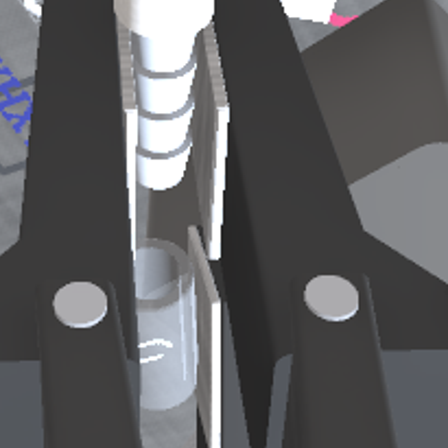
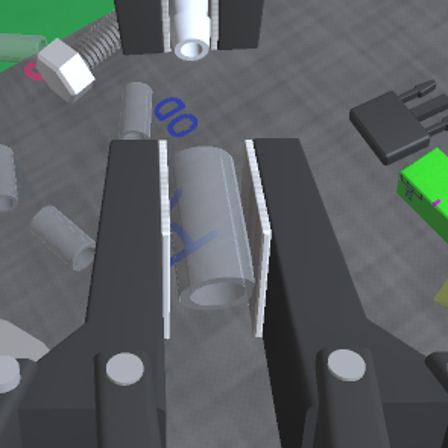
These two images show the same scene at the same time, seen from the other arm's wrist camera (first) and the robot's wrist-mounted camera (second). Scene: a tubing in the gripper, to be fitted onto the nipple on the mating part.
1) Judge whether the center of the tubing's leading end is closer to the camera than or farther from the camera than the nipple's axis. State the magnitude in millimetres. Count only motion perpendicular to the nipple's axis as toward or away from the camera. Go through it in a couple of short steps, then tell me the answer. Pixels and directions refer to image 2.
Image 2: leading end at [197, 165], nipple at [191, 49]
Image 1: leading end at [149, 273], nipple at [157, 168]
Let g be the gap along the axis, d the offset away from image 2's camera, and s the offset to the right in image 2
s ≈ -0.5 mm
In image 2 it looks 21.6 mm out along the axis: 0.77 g + 0.64 d = 21.6
In image 1 it looks 15.3 mm out along the axis: 0.67 g - 0.74 d - 0.05 s = 15.3
Solving: g = 25.8 mm, d = 2.7 mm
=> Farther, 2.7 mm
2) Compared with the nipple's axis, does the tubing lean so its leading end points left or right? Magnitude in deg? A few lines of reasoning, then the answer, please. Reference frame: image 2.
Leading end at [197, 165]
20 mm back along its center line: [213, 263]
If it were straight, that would be at [204, 263]
The difference has a component of 8.3 px right
At about 5.81 px/mm, that's 8.3 / 5.81 = 1.4 mm
Its back end leans asin(1.4 / 20) = 4° that way, so its leading end points left
=> Left, 4°
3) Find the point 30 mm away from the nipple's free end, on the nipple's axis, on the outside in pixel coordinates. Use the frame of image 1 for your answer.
[152, 306]
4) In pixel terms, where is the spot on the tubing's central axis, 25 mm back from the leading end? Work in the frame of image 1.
[157, 369]
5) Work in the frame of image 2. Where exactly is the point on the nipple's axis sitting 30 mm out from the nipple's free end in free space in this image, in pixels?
[201, 176]
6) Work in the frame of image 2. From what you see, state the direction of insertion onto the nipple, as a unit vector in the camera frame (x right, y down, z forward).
[-0.04, -0.80, 0.60]
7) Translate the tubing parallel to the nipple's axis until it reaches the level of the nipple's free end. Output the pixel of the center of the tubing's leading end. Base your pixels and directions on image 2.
[190, 58]
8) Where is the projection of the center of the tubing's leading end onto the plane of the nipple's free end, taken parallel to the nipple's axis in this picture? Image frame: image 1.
[153, 153]
